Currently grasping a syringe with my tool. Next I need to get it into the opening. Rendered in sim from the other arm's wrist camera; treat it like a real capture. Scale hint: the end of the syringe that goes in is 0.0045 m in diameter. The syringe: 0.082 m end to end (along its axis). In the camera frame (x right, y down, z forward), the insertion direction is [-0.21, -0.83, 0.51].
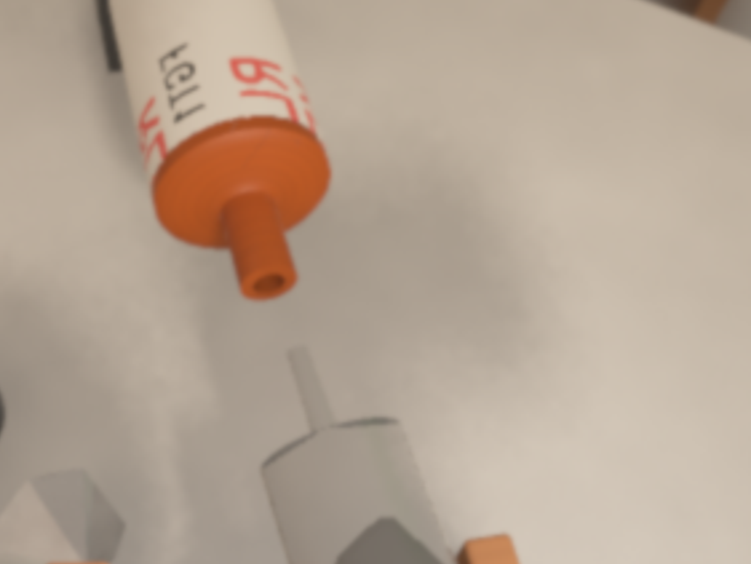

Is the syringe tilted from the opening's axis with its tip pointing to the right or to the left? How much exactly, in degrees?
3° left
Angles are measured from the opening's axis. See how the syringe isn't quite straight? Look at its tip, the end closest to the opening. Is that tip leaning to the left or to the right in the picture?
Left
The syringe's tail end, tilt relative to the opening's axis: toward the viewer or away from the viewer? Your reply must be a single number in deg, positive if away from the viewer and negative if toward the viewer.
+5
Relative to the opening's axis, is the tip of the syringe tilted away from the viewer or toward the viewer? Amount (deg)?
5° toward
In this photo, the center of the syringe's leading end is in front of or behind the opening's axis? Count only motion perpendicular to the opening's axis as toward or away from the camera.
behind
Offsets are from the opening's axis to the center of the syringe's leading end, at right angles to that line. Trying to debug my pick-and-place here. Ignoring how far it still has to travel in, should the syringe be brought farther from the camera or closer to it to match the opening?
Closer
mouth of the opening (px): (269, 283)
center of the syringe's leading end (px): (297, 350)
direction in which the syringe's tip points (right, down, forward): [-0.27, -0.85, 0.45]
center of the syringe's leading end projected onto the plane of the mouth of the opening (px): (282, 300)
